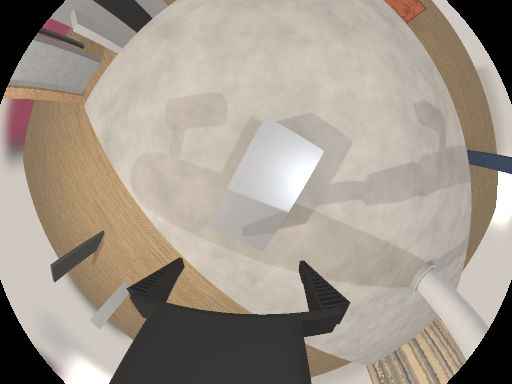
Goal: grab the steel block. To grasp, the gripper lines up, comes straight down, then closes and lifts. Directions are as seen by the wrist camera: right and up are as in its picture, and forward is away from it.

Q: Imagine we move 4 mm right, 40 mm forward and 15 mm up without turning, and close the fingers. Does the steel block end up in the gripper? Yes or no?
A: No

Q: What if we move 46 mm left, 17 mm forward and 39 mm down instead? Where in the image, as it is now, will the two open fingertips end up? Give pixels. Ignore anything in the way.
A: (158, 282) and (244, 293)

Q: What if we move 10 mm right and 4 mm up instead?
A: (193, 259) and (311, 260)

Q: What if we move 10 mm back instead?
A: (179, 266) and (301, 270)

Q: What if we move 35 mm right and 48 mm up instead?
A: (219, 209) and (341, 206)
